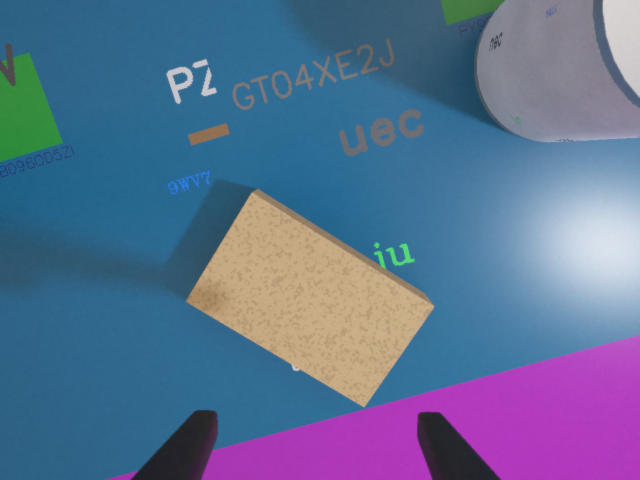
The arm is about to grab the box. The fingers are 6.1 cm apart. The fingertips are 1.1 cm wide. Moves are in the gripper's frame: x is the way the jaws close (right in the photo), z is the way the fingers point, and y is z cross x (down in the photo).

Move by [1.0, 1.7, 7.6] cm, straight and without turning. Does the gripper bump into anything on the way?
No.
